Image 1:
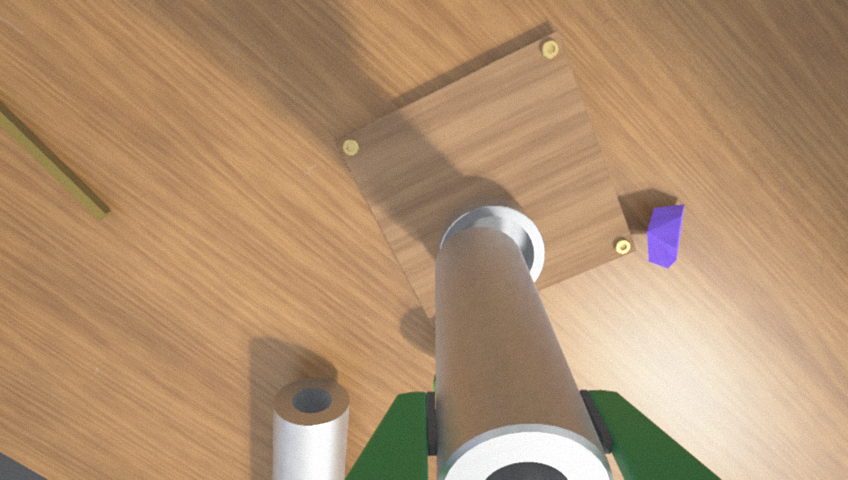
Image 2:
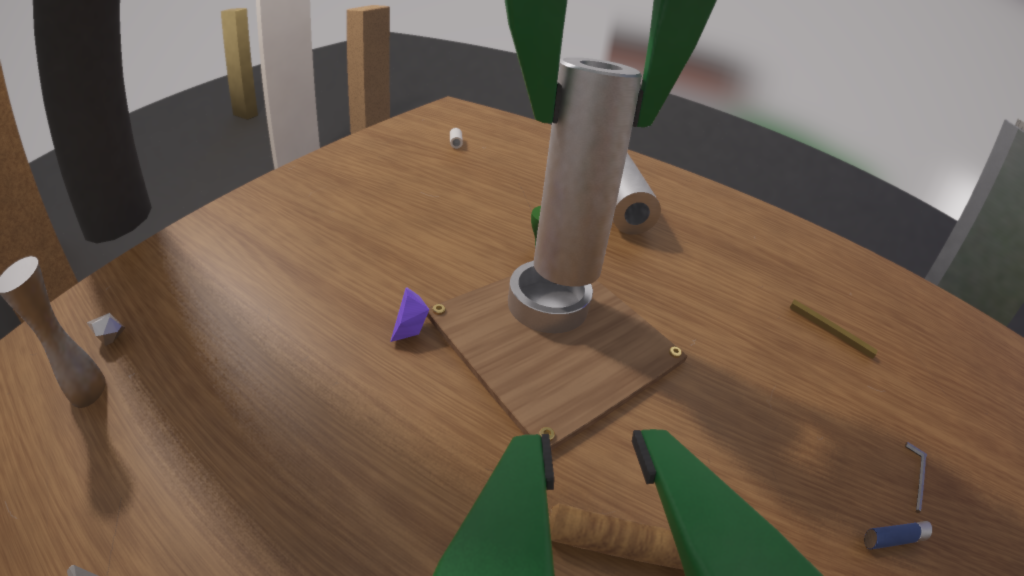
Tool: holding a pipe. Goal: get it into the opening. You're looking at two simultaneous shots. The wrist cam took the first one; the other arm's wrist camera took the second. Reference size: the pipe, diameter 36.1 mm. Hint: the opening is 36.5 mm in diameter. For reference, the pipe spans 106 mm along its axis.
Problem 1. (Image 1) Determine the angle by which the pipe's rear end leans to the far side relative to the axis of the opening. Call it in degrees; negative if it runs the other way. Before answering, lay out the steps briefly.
Tip at x=479, y=268
50 mm back along its center line: x=493, y=339
If it were straight, that would be at x=495, y=330
The difference has a component of 8.2 px to the far side
At about 2.85 px/mm, that's 8.2 / 2.85 = 2.9 mm
Its rear end leans asin(2.9 / 50) = 3° that way, so its tip points to the near side
Final answer: 3
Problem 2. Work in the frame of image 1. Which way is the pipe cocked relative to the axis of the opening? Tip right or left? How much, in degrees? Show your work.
Tip at x=479, y=268
50 mm back along its center line: x=493, y=339
If it were straight, that would be at x=495, y=330
The difference has a component of 4.0 px left
At about 3.25 px/mm, that's 4.0 / 3.25 = 1.2 mm
Its rear end leans asin(1.2 / 50) = 1° that way, so its tip points right
Final answer: 1° right
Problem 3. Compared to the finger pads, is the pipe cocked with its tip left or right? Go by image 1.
Right
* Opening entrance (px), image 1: x=491, y=257
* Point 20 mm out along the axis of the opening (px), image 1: x=498, y=275
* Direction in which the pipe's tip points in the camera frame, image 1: [0.02, -0.39, 0.92]
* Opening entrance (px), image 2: x=551, y=284
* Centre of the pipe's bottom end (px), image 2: x=567, y=266
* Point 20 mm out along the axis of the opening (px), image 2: x=557, y=254
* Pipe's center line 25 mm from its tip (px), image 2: x=574, y=224
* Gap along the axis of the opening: 12.3 mm
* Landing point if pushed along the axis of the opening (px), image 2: x=563, y=284
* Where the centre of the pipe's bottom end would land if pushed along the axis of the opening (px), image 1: x=476, y=257
